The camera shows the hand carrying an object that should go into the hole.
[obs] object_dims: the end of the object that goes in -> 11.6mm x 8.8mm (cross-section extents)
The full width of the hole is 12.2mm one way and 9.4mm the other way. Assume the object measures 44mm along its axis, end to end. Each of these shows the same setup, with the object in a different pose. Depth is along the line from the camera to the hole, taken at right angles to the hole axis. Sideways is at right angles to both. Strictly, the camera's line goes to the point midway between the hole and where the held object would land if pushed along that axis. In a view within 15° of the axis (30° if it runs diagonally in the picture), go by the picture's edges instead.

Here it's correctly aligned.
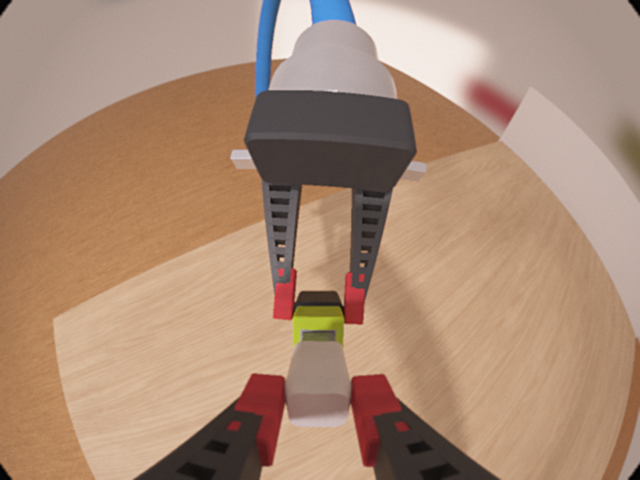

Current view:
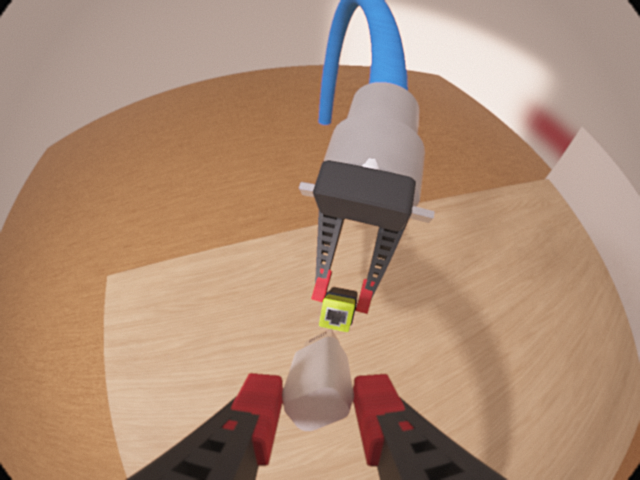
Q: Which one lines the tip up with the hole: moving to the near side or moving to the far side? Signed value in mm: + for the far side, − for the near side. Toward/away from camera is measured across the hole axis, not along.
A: 5.5
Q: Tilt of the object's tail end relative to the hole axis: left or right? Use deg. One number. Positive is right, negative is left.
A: 8

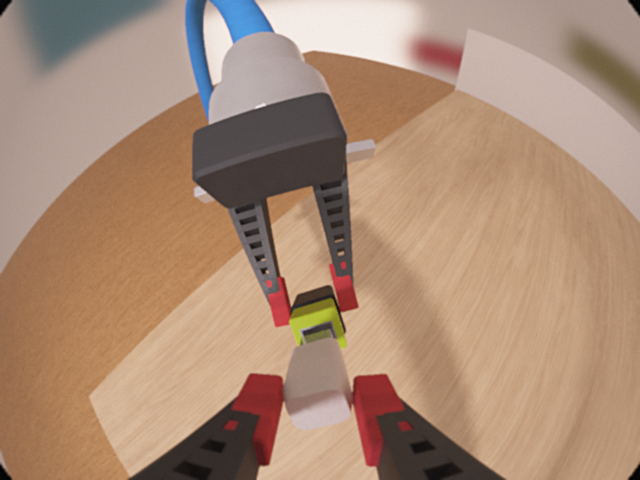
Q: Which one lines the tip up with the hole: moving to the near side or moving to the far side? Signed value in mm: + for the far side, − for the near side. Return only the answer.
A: -0.2
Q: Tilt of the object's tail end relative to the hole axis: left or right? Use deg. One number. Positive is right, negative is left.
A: 0

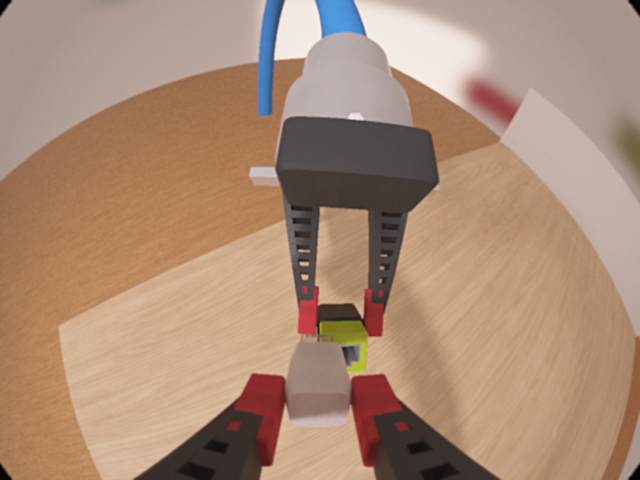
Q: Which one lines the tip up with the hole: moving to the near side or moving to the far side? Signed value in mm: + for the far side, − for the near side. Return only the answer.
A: 9.5
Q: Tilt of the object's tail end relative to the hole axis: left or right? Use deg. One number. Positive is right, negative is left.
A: 1

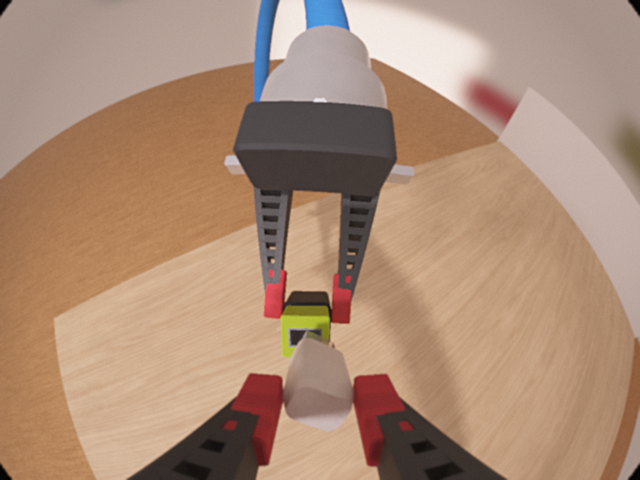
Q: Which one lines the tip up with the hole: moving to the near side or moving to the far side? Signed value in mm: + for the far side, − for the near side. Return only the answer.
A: 0.4
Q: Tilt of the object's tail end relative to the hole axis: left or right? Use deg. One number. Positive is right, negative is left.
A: 1

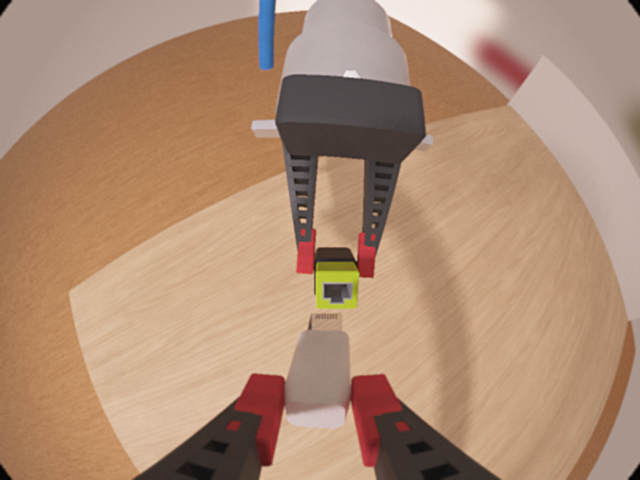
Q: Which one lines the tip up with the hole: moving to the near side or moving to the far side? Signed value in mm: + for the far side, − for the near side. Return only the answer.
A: -1.8
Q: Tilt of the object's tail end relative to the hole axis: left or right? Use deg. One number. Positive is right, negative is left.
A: -5

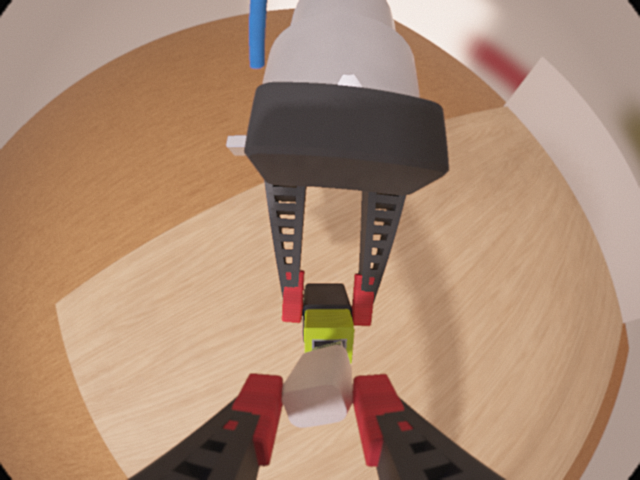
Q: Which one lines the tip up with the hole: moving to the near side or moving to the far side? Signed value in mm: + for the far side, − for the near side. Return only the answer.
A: 0.0
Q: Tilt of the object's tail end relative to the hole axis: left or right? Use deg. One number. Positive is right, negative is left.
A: -6

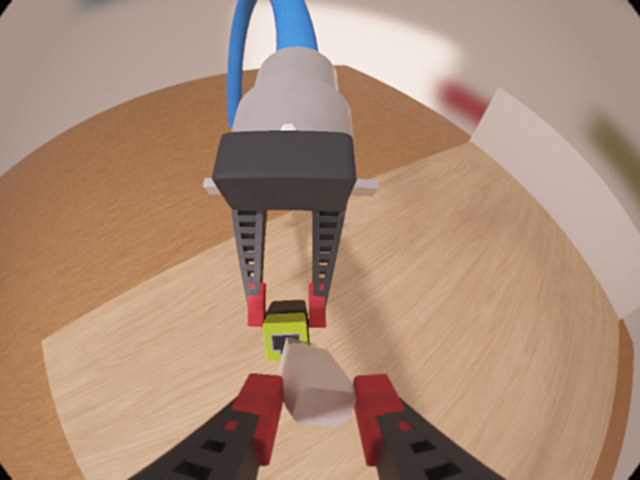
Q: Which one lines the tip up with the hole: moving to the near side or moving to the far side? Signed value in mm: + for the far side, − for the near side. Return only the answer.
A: 4.4
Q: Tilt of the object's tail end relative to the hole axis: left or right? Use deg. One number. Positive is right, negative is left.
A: 7
